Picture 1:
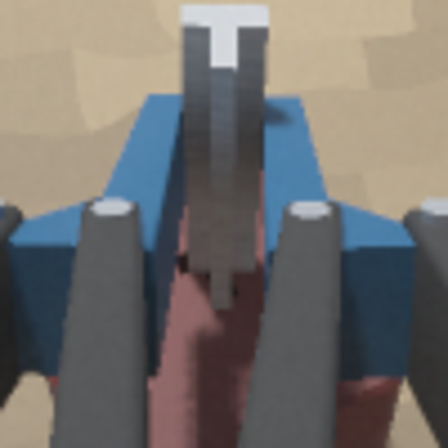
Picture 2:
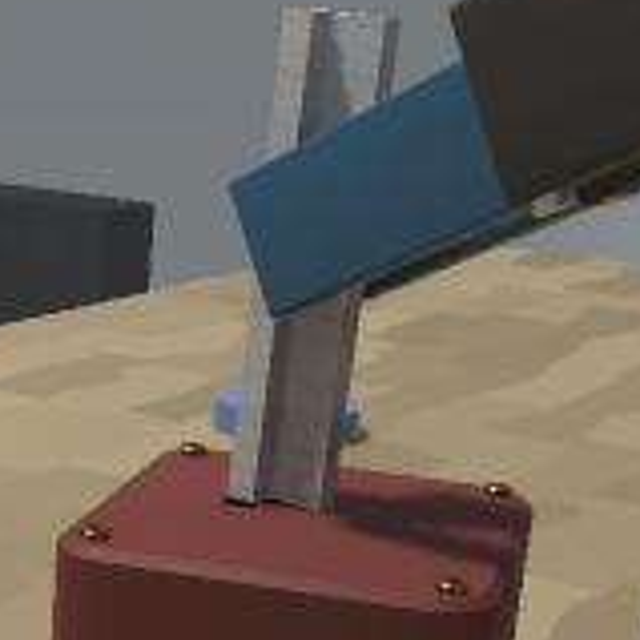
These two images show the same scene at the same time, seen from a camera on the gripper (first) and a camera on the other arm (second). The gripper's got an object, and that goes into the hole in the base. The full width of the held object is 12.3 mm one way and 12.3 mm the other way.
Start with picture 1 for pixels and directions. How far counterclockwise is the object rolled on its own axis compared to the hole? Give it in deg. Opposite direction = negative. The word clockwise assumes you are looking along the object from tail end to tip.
-23
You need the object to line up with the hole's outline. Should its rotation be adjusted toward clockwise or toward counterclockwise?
It should be adjusted toward counterclockwise.
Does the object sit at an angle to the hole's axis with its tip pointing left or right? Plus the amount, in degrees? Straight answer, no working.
1° left
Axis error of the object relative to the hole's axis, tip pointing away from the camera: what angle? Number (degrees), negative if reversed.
1
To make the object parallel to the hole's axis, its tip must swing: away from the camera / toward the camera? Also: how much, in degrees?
1° toward
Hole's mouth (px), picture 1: (216,271)
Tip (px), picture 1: (221,279)
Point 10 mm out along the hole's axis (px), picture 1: (215,240)
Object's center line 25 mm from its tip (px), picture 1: (222,199)
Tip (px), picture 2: (289,499)
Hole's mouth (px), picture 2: (274,499)
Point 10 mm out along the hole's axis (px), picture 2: (280,428)
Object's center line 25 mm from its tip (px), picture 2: (312,318)
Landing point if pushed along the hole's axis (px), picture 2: (289,501)
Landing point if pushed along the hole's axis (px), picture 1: (221,280)
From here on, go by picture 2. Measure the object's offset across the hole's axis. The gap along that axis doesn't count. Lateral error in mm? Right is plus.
2 mm
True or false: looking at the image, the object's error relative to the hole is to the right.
True
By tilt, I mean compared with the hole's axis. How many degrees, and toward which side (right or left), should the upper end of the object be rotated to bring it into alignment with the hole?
2° to the left
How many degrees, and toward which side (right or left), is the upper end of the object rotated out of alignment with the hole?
2° to the right
